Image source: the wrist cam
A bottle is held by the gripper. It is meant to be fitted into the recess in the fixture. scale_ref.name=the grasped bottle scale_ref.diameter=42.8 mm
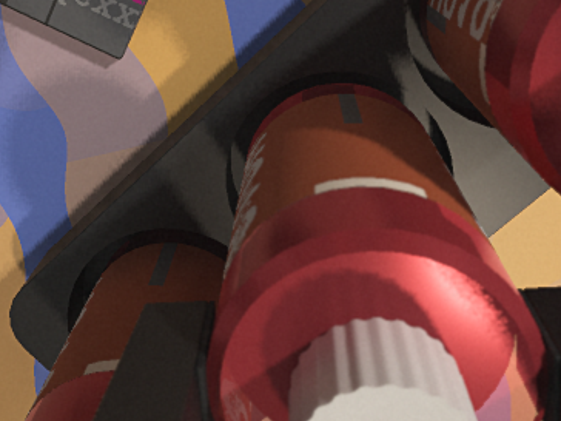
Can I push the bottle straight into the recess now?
Yes. It's lined up and straight, so slide it straight in.
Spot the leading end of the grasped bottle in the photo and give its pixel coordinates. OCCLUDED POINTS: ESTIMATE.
(339, 172)
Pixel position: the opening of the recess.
(338, 181)
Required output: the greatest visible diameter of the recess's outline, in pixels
228 px
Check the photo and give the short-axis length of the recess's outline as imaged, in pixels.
212 px
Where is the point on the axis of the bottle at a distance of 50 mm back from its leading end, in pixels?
(359, 291)
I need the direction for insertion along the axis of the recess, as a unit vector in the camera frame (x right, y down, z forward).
[0.07, -0.20, 0.98]
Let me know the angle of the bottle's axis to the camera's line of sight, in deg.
22°
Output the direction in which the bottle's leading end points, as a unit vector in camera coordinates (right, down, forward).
[0.07, -0.21, 0.98]
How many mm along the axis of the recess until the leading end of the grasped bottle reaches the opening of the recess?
3 mm
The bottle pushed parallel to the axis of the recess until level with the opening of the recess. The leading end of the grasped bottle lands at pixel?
(339, 167)
